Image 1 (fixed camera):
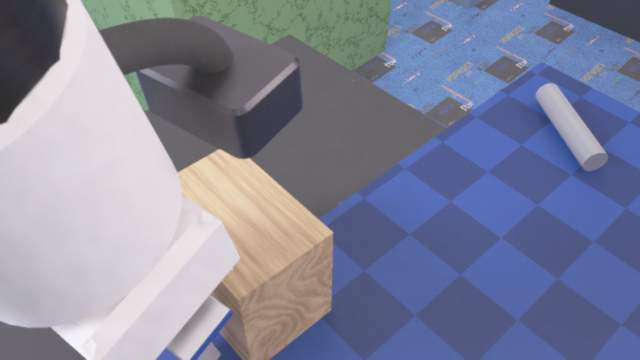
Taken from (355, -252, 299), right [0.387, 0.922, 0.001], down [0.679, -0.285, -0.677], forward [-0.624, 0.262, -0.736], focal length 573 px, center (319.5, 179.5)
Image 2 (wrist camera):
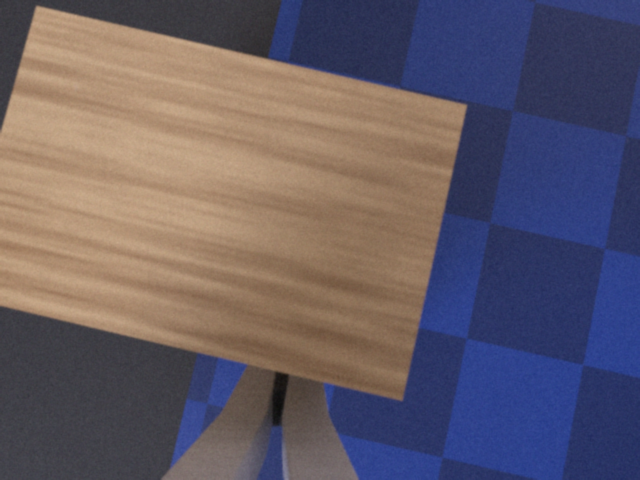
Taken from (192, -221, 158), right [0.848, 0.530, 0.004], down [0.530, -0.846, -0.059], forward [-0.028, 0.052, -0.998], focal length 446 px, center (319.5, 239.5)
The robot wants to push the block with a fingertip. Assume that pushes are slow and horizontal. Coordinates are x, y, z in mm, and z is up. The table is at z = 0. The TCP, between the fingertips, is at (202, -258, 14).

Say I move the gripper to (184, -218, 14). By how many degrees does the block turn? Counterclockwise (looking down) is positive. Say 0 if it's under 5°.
22
